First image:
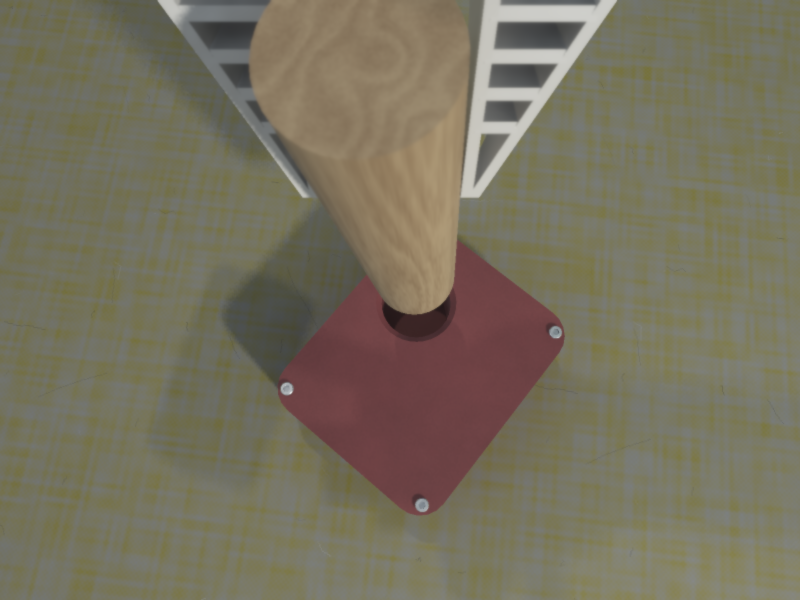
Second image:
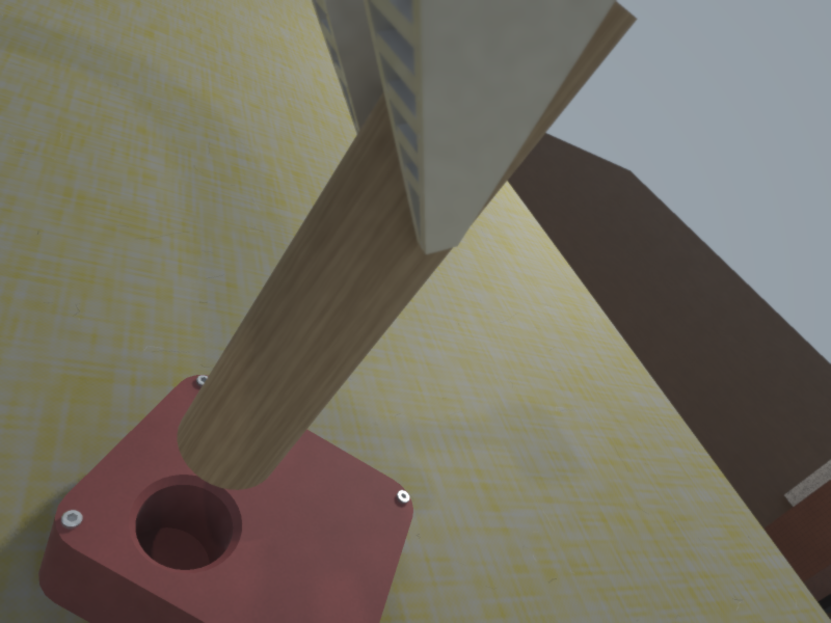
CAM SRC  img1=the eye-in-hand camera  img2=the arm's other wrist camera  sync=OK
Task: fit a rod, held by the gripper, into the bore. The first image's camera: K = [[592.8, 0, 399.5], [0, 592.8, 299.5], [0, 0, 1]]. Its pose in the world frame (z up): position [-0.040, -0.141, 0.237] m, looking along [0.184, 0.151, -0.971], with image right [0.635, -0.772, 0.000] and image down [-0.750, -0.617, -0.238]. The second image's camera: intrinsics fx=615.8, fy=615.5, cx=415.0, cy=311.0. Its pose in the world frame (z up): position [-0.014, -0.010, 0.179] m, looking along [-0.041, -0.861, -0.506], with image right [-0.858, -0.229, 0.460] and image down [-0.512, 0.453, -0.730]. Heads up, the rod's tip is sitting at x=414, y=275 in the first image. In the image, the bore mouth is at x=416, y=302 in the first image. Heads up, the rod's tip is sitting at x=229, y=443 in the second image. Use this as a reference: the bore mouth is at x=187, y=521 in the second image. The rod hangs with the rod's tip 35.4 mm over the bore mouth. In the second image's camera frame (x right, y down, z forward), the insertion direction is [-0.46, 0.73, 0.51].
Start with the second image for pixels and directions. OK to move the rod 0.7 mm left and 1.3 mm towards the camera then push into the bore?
No. That move goes the wrong way. Swing the rod's top 6 degrees left, pivoting on its lower end. Move the rod 0.7 mm left and 1.3 mm away from the camera. Then guide it straight in.
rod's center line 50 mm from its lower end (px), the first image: x=402, y=229
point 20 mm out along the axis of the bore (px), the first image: x=417, y=288
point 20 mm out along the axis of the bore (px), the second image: x=209, y=476
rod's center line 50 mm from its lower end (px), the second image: x=330, y=300
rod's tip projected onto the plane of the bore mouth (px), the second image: x=188, y=526
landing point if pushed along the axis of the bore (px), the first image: x=412, y=302
